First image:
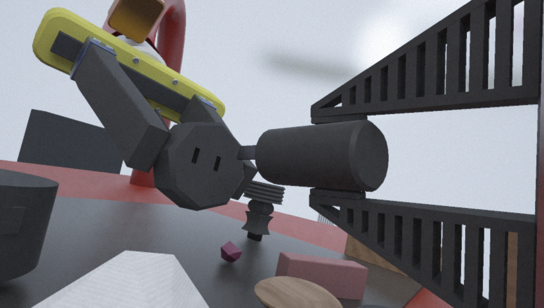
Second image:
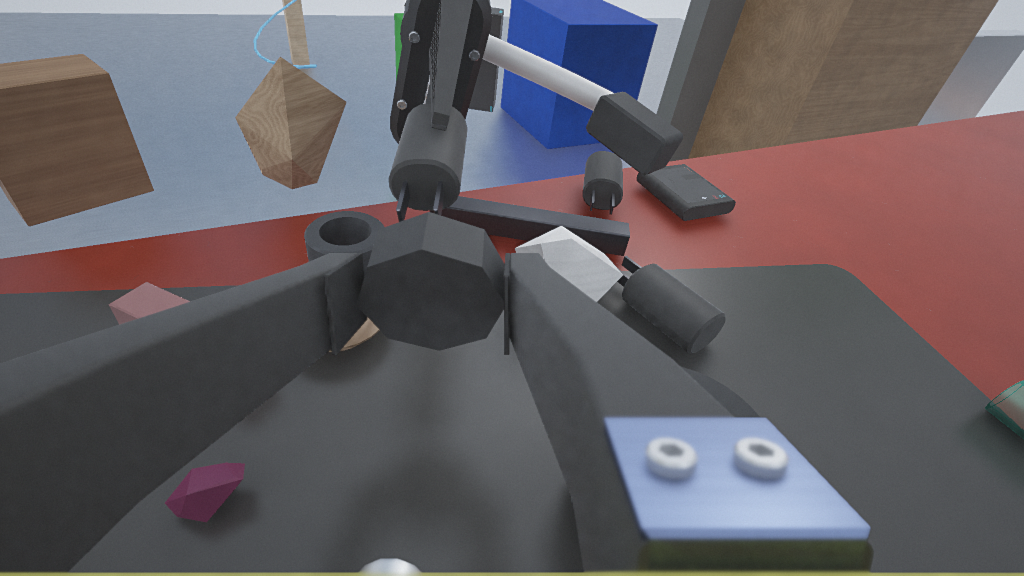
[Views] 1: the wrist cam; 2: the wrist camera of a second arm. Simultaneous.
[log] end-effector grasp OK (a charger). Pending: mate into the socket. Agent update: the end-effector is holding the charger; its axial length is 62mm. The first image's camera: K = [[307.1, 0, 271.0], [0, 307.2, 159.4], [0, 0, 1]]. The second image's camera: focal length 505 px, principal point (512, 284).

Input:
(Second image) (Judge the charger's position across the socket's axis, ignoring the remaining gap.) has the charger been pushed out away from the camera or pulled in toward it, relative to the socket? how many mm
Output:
pulled in toward the camera, 2.0 mm
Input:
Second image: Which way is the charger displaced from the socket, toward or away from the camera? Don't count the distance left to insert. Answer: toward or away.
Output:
toward
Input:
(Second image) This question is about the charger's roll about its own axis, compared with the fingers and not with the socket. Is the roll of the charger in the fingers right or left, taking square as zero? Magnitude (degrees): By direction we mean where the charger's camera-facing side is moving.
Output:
left, 19°
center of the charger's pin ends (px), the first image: (248, 157)
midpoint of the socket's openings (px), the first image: (206, 159)
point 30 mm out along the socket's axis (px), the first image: (247, 159)
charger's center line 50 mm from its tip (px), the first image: (341, 156)
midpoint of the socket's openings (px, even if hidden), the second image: (448, 260)
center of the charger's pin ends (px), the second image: (418, 217)
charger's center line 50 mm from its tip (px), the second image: (433, 141)
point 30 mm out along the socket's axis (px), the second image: (455, 204)
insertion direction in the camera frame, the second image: [0.00, 0.72, -0.70]
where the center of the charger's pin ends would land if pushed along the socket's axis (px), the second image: (411, 249)
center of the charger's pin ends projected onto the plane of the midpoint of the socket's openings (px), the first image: (227, 157)
